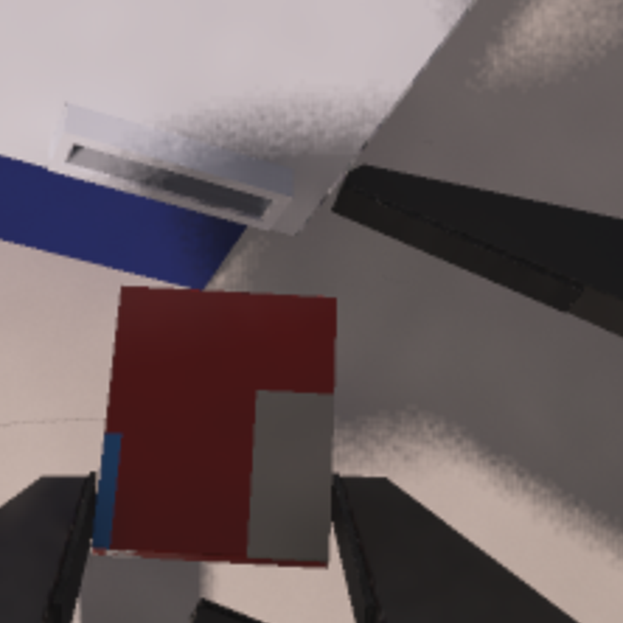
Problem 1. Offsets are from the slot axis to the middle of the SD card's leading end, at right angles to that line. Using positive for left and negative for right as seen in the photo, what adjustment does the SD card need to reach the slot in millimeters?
+8 mm

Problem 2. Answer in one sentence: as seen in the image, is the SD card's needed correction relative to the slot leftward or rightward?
Its needed correction is leftward.

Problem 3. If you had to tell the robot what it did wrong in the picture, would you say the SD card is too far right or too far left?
I'd say it's too far right.

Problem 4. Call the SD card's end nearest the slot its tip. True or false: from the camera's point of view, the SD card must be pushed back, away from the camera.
True

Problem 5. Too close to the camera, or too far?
Too close.

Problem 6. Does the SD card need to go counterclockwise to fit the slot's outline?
No
